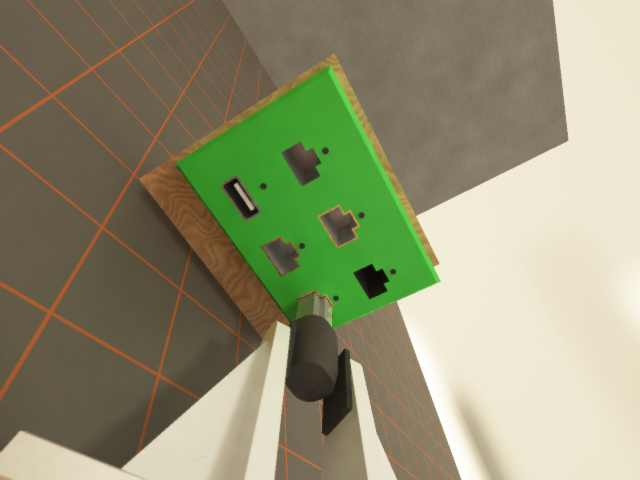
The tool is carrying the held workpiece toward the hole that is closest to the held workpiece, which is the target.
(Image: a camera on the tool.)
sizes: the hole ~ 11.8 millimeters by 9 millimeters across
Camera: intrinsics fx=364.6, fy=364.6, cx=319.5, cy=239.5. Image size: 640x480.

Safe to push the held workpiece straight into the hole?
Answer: Yes. It's lined up and straight, so push it straight in.
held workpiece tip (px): (315, 308)
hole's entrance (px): (315, 307)
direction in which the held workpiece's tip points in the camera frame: [0.04, -0.40, 0.91]
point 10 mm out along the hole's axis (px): (313, 324)
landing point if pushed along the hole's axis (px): (315, 307)
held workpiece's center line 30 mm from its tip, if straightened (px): (309, 369)
